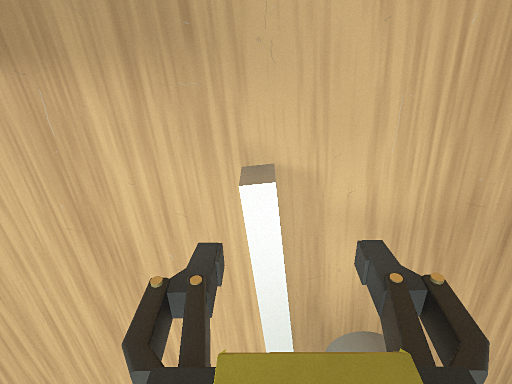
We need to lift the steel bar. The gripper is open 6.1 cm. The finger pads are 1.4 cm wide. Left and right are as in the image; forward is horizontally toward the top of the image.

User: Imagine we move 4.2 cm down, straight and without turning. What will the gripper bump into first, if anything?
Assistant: Nothing
